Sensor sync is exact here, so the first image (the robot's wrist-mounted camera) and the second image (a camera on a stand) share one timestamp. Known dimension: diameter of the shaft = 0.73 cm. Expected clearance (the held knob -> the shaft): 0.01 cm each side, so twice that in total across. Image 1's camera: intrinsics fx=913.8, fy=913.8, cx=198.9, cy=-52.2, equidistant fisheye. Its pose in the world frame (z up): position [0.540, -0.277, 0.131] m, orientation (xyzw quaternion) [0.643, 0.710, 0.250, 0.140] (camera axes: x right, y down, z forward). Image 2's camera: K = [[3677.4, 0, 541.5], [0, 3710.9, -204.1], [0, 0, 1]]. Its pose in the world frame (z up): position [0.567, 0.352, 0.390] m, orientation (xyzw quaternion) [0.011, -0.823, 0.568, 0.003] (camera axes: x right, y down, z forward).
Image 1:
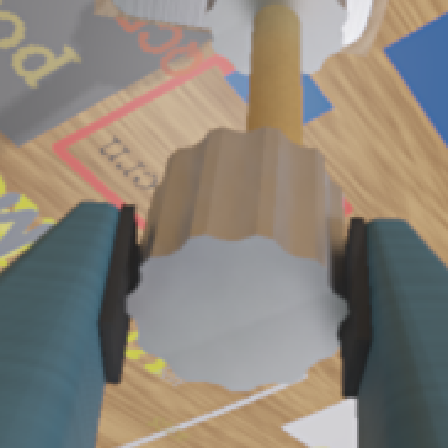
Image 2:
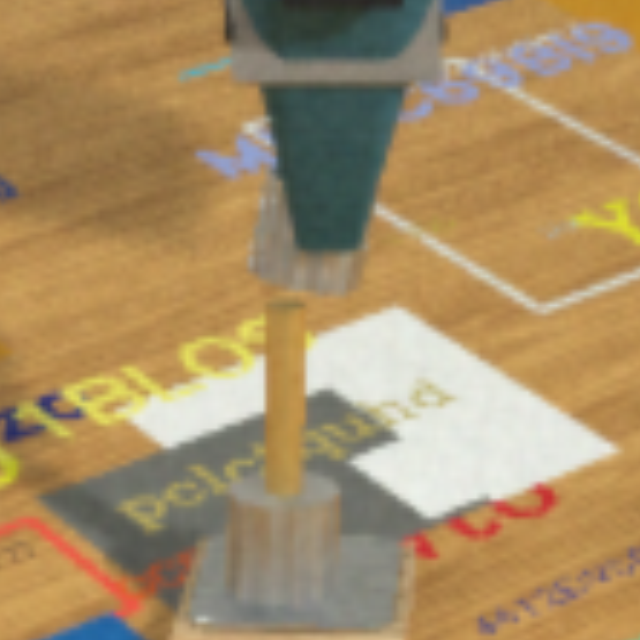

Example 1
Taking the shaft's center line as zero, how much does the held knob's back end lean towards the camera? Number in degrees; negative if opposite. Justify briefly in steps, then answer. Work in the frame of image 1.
Leading end at (248, 204)
10 mm back along its center line: (242, 261)
If it were straight, that would be at (244, 273)
The difference has a component of 10.9 px closer to the camera
At about 5.97 px/mm, that's 10.9 / 5.97 = 1.8 mm
Its back end leans asin(1.8 / 10) = 10° that way, so its leading end points farther from the camera
Final answer: +10

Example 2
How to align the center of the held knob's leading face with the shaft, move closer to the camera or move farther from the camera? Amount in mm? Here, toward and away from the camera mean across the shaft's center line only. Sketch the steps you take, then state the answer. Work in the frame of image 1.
Image 1: leading end at (248, 204), shaft at (272, 199)
Image 2: leading end at (303, 278), shaft at (285, 305)
Let g be the gap along the axis, d the offset away from image 1's camera, and s the offset to the right in image 1
s ≈ -2.7 mm
In image 1 it looks 0.6 mm out along the axis: 0.73 g + 0.69 d + 0.01 s = 0.6
In image 2 it looks 3.3 mm across the axis (right is positive): -1.0 d + 0.07 s = 3.3
Solving: g = 4.2 mm, d = -3.5 mm
Final answer: 3.5 mm farther

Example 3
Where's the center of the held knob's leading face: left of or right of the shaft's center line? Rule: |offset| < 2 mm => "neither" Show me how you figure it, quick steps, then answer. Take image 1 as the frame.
Leading end at (248, 204), shaft at (272, 199)
Gap along the axis ≈ 4.2 mm
Pushed straight on, it lands at (249, 178)
Its miss has a component of 23.5 px left
Scale that way ≈ 8.6 px/mm
Offset = 23.5 / 8.6 = 2.7 mm
Final answer: Left

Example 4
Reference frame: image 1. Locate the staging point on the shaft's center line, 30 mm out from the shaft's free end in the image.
(263, 421)

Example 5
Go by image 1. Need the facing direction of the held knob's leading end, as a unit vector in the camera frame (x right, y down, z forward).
[0.11, -0.35, 0.93]

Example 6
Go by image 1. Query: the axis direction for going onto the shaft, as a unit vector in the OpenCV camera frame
[0.08, -0.52, 0.85]

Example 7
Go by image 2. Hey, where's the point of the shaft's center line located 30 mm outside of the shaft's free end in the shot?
(287, 145)

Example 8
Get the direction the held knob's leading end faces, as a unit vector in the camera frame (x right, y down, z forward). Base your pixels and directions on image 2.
[-0.20, 0.97, 0.10]

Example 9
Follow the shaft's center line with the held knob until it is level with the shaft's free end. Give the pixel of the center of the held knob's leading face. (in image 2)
(303, 300)
